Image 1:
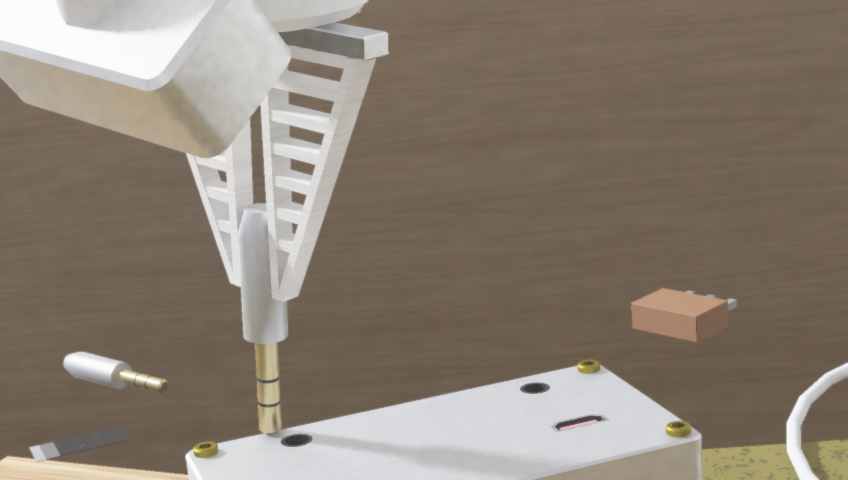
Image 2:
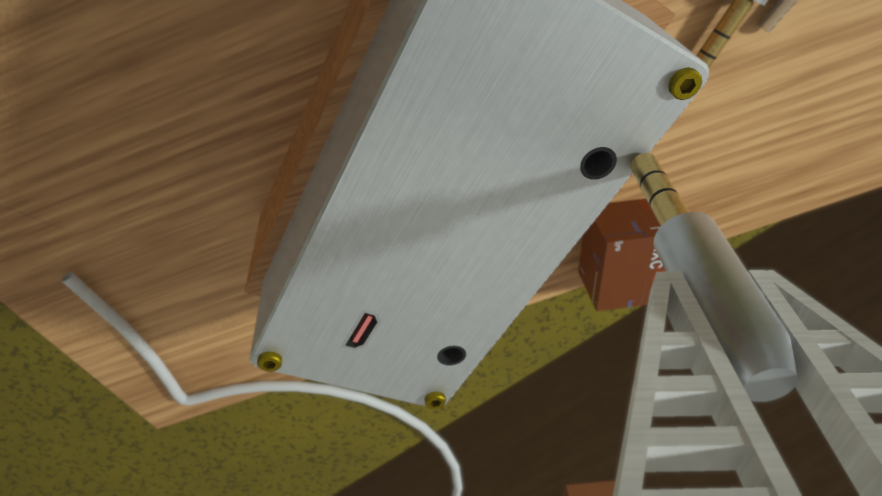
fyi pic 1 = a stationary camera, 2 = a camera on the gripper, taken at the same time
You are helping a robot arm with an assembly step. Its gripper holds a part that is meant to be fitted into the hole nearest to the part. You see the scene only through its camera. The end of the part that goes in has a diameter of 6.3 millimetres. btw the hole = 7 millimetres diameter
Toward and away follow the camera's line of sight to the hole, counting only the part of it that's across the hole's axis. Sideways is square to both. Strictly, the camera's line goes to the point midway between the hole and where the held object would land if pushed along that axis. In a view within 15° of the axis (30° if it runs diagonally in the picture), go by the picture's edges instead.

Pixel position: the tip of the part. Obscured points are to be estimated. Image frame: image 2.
[642, 162]

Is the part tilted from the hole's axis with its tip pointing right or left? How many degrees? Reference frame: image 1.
Left, 4°

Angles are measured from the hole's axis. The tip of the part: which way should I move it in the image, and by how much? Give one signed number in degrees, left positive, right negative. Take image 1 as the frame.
-4°

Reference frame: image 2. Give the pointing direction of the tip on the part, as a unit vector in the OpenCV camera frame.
[-0.02, -0.63, 0.78]

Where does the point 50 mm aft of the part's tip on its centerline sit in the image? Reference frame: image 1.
[262, 268]

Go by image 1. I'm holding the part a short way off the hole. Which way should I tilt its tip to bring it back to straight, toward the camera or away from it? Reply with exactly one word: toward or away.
toward

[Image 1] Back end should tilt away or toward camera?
away

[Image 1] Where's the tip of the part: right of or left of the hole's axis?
Left

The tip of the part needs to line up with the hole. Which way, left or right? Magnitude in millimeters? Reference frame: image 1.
Right, 7 mm

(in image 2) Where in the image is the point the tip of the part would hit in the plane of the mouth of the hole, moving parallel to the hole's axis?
[641, 161]

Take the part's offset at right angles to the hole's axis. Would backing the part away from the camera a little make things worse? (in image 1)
Yes

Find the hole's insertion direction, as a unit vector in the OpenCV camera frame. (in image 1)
[0.08, 0.96, 0.28]

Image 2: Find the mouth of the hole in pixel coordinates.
[598, 163]

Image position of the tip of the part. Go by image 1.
[270, 430]

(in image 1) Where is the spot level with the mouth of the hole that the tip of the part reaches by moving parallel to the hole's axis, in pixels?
[270, 432]

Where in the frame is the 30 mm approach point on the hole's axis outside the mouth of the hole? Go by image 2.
[647, 238]

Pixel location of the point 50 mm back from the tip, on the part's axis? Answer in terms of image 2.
[724, 305]

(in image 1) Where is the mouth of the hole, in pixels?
[296, 440]

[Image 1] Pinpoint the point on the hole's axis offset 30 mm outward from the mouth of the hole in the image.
[285, 340]

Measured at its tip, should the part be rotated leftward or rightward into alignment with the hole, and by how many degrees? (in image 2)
Leftward, 4°

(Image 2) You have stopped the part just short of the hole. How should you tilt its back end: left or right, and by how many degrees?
Right, 4°
